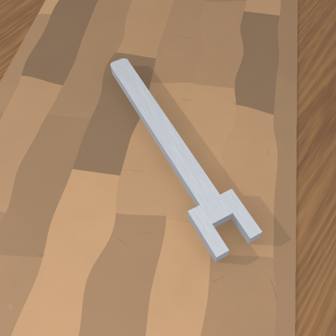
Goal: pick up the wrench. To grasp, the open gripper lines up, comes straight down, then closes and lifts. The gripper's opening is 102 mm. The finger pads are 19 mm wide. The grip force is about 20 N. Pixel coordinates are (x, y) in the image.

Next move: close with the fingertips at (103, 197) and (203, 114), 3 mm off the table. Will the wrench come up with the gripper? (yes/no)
yes
